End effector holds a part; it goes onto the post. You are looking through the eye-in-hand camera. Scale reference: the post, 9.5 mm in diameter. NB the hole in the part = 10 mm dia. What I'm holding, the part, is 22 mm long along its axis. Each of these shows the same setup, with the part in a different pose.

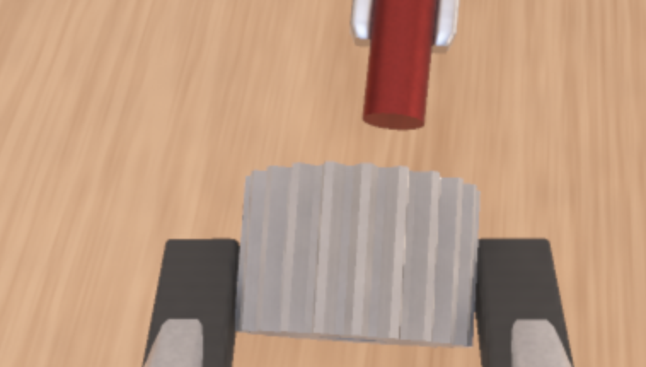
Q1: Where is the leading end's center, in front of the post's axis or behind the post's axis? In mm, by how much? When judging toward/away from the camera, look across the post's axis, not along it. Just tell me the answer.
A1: 2 mm in front
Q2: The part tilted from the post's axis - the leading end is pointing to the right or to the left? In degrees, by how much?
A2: 2 degrees left

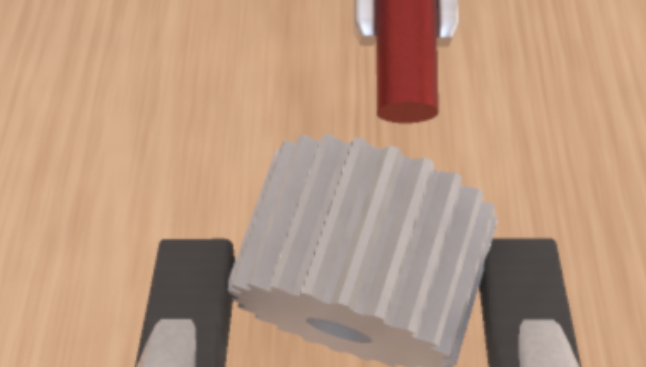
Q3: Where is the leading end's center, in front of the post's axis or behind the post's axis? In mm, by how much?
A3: 2 mm in front
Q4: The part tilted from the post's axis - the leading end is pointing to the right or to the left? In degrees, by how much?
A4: 17 degrees right

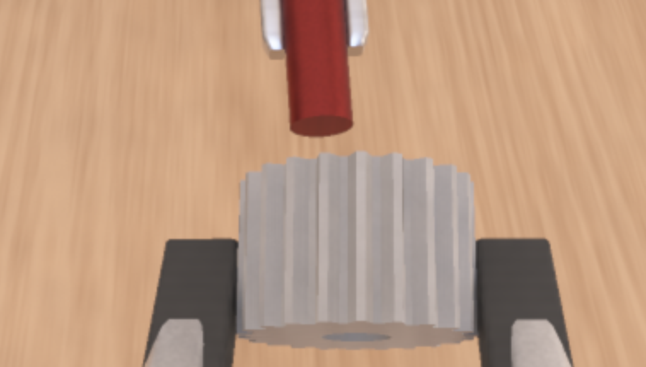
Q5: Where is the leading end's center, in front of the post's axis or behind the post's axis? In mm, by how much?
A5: 2 mm behind
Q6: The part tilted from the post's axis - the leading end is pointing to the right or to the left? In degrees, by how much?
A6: 4 degrees right

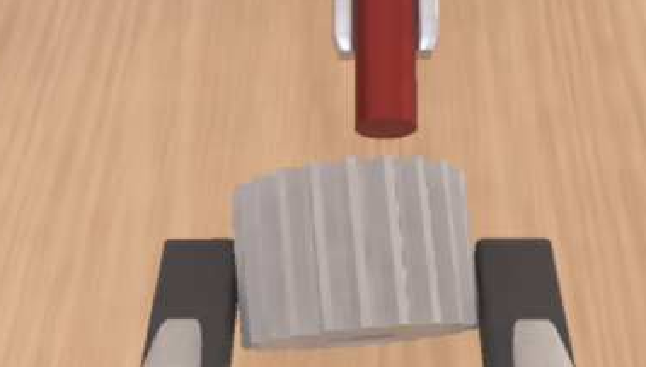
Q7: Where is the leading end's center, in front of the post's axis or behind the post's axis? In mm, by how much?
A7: 0 mm
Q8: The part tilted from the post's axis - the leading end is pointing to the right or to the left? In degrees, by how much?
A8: 5 degrees left

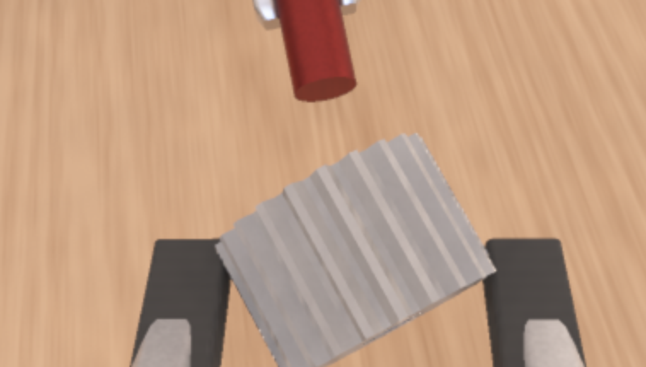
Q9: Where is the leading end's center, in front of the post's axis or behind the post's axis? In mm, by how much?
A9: 2 mm behind
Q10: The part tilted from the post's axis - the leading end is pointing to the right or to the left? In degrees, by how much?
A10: 17 degrees left

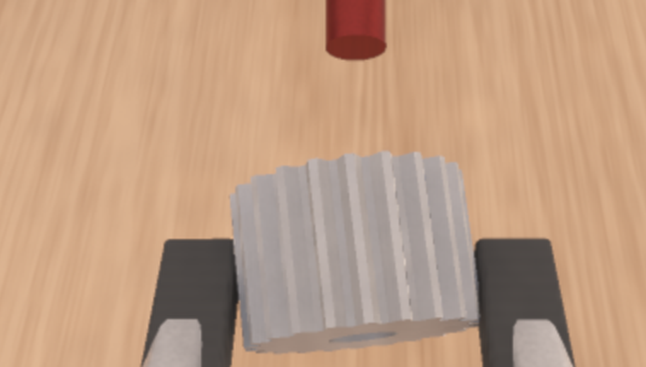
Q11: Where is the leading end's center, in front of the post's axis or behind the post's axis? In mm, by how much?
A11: 2 mm in front
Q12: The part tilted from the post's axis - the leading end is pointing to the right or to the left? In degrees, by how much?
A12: 6 degrees left

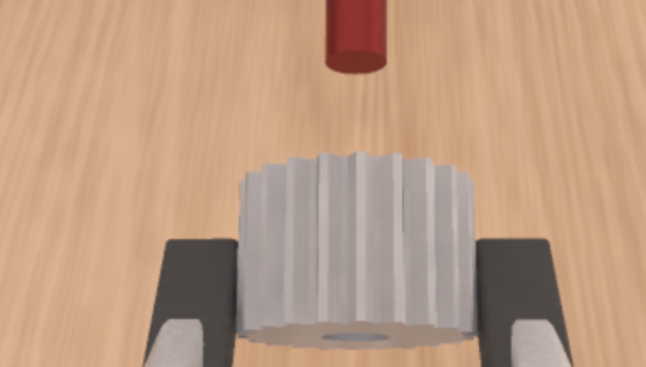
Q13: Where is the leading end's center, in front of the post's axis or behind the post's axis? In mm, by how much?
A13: 0 mm
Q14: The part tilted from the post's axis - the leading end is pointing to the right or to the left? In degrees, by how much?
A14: 0 degrees

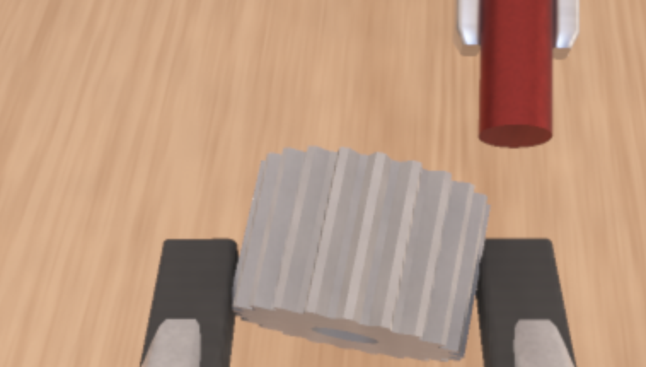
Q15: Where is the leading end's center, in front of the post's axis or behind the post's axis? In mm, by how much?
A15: 16 mm behind
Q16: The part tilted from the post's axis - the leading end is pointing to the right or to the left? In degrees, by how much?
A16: 8 degrees right
